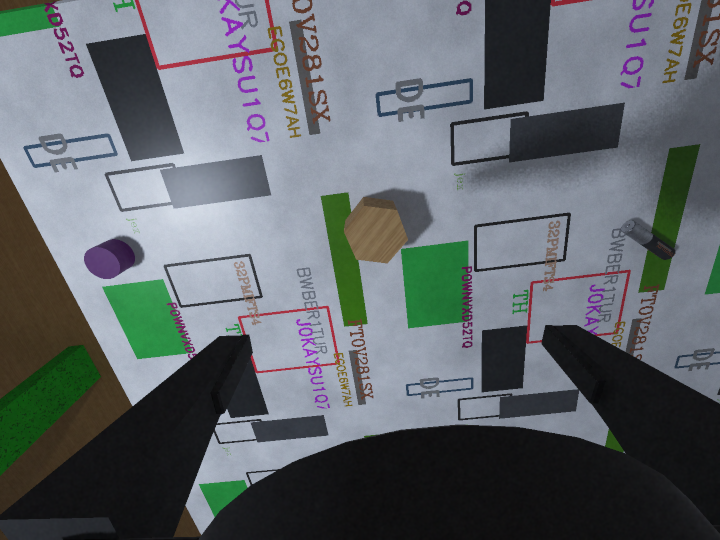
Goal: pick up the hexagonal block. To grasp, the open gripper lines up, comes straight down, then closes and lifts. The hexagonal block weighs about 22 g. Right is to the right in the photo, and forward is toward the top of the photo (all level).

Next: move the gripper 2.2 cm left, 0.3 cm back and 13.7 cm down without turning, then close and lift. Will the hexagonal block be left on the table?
No

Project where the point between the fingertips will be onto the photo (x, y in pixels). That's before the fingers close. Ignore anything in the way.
[346, 230]

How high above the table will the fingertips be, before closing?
1.4 cm

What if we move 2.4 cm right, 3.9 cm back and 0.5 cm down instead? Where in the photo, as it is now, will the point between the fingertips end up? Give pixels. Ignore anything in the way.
[451, 412]

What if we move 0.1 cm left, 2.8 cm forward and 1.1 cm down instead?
[393, 252]

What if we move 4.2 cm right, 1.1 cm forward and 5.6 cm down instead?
[472, 252]

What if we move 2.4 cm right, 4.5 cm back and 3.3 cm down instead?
[434, 377]

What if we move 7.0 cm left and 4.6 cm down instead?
[237, 281]

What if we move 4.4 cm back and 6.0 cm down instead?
[382, 340]

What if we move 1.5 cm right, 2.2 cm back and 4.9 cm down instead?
[414, 317]

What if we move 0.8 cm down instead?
[393, 325]
